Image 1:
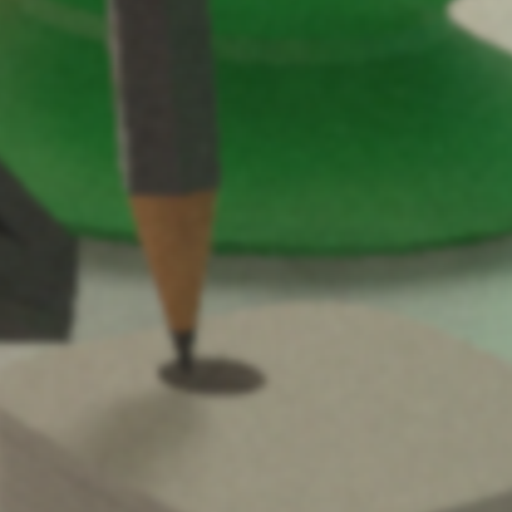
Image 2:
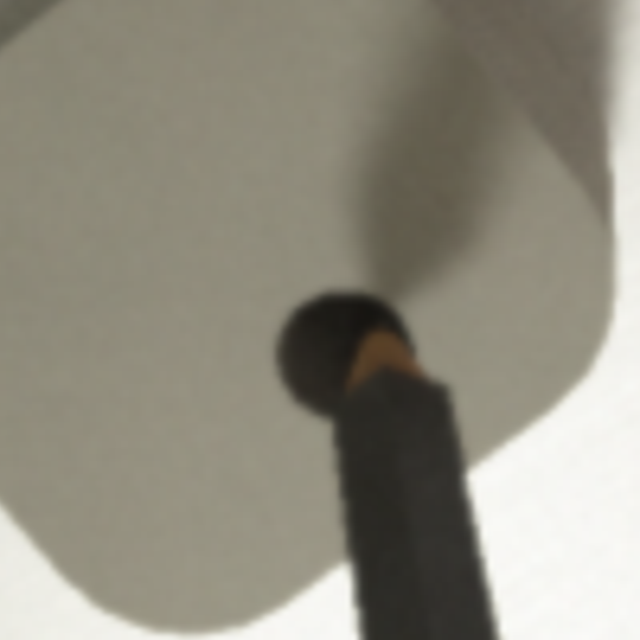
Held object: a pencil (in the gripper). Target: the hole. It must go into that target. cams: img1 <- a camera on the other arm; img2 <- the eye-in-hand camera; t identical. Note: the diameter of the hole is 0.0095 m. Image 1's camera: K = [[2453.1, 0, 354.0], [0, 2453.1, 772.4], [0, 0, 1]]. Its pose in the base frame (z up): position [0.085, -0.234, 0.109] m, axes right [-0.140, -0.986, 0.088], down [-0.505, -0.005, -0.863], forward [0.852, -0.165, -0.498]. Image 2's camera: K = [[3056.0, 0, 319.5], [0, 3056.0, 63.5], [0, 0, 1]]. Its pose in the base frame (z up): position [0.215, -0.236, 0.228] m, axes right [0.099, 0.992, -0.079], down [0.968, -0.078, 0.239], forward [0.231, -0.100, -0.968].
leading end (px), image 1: (186, 372)
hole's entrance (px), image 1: (212, 376)
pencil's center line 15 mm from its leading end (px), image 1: (172, 193)
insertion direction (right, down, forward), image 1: [-0.09, 0.86, 0.50]
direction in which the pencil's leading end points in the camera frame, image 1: [0.04, 0.91, 0.42]
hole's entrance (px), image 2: (345, 356)
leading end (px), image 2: (377, 325)
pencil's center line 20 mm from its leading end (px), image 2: (400, 459)
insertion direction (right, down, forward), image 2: [0.08, -0.24, 0.97]
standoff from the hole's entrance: 0.12 cm
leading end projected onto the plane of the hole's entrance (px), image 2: (379, 319)
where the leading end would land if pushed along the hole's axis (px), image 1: (185, 385)
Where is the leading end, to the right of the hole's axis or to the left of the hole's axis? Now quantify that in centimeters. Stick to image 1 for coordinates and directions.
0.22 cm left
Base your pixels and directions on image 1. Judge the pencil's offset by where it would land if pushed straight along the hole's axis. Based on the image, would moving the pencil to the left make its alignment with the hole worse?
Yes
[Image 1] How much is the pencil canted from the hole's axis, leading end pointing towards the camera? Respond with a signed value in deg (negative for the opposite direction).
+5
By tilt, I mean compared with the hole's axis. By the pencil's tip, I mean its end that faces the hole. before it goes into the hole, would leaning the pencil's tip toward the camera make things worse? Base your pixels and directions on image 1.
yes
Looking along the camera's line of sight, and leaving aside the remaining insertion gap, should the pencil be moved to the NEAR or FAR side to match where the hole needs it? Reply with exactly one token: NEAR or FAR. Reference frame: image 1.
FAR
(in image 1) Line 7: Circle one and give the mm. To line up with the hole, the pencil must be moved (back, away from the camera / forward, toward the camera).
Back, away from the camera, 2.7 mm
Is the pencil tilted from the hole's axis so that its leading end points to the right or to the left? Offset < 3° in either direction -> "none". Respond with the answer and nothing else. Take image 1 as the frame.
right
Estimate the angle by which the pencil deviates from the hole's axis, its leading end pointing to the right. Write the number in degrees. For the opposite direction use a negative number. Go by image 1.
+7
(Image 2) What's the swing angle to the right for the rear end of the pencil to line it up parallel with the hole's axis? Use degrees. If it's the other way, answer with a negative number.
-8
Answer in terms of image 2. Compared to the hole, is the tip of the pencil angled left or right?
Left.
